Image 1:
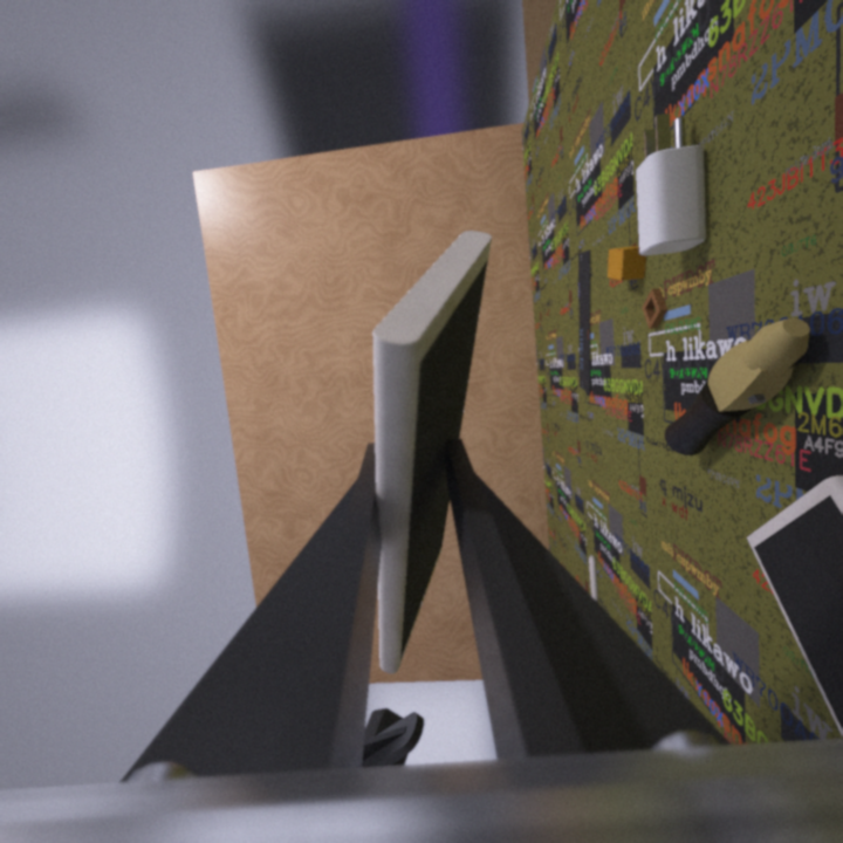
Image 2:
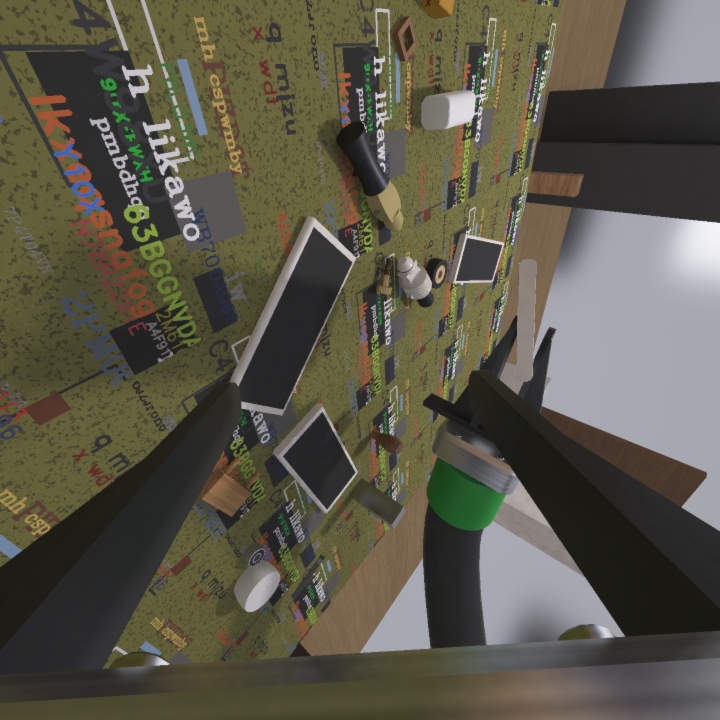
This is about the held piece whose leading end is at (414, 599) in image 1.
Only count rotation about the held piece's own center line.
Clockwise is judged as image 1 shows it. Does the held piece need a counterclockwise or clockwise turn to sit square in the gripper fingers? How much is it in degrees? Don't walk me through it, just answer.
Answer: 22° counterclockwise

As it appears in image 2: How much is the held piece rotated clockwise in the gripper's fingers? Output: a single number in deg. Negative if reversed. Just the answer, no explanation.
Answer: -22

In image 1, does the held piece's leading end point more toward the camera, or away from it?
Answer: Away

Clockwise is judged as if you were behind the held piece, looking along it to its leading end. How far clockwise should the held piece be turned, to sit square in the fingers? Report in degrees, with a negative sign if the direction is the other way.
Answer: -22

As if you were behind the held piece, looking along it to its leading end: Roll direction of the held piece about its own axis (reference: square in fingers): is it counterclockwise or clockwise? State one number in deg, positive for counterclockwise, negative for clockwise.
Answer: -22
